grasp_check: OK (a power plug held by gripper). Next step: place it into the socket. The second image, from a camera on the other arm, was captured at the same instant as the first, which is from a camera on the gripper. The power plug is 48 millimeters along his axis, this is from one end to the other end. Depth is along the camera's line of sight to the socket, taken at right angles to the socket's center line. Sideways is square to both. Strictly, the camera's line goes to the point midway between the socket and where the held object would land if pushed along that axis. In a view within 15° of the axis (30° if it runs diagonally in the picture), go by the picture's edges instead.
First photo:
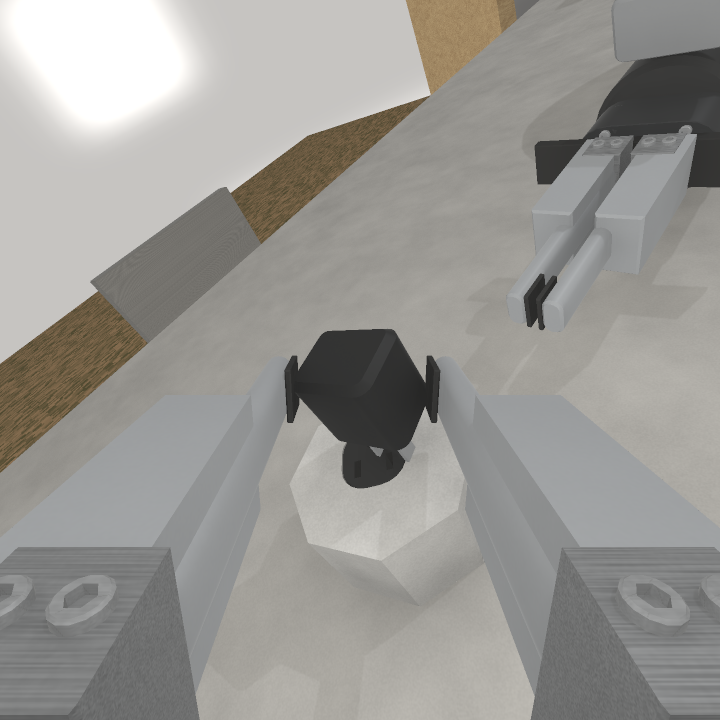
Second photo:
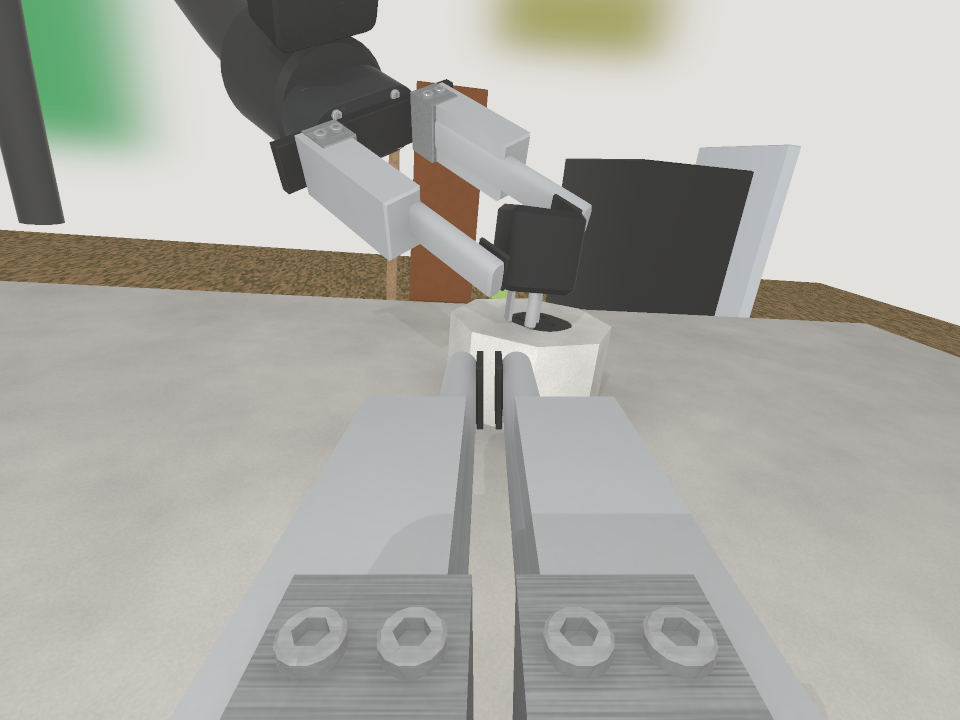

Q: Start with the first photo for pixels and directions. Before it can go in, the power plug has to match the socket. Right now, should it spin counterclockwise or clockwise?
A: counterclockwise

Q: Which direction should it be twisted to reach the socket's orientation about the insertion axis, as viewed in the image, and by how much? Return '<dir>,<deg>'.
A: counterclockwise,29

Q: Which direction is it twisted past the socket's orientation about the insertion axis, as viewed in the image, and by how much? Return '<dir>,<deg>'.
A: clockwise,29

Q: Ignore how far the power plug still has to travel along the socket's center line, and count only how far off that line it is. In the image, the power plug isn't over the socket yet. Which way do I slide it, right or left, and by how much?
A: Left, 12.0 mm

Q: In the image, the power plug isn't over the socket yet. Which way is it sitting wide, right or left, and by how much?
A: Right, 12.0 mm

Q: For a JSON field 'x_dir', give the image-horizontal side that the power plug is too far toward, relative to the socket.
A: right

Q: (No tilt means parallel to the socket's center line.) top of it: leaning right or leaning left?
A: left
